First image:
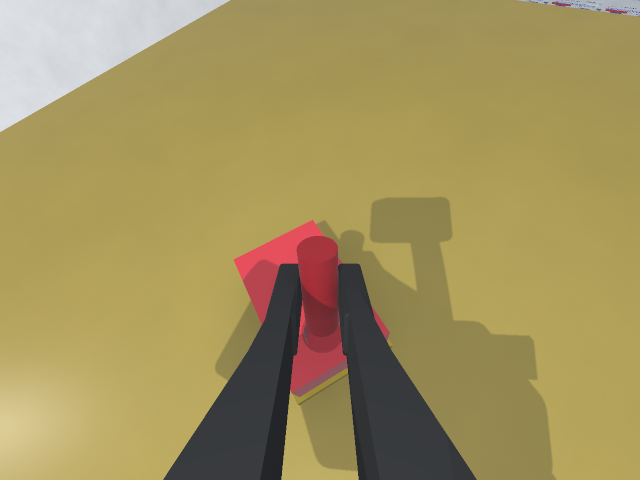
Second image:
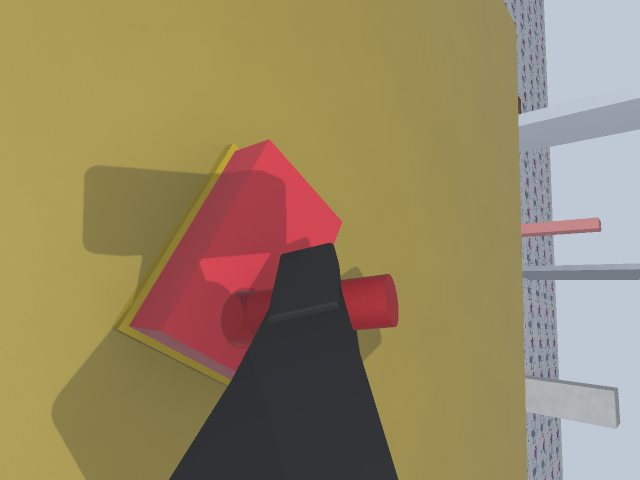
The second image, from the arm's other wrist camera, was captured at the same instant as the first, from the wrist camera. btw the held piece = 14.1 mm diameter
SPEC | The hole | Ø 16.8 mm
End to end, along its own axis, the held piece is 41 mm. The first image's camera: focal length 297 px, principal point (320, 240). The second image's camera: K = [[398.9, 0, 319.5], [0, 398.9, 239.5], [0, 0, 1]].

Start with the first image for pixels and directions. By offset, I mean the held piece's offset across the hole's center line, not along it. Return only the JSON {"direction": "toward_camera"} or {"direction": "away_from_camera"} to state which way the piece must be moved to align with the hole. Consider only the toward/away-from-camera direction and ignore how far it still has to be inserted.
{"direction": "toward_camera"}

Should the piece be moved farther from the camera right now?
No

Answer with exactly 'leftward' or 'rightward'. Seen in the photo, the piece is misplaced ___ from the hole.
rightward

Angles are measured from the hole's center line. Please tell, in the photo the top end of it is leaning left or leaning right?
right

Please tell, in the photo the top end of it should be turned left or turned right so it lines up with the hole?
left

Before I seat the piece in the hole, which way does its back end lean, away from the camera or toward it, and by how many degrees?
Away from the camera, by 17.0 degrees.
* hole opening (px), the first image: (322, 330)
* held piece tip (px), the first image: (322, 322)
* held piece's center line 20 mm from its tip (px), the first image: (320, 290)
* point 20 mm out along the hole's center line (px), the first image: (317, 315)
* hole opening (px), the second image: (245, 317)
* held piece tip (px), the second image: (258, 313)
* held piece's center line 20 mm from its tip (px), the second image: (319, 307)
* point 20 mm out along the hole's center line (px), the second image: (292, 322)
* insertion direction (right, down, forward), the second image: [-0.76, 0.07, 0.65]
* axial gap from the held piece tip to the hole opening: 3 mm
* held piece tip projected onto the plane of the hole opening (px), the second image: (251, 313)
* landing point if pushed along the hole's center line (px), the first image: (322, 324)

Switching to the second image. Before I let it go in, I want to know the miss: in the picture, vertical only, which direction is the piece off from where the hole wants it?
Up

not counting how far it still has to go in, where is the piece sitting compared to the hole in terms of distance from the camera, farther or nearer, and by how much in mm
farther, 2 mm

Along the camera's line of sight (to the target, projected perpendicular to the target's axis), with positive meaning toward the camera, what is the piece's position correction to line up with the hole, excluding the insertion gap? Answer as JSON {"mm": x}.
{"mm": 2}
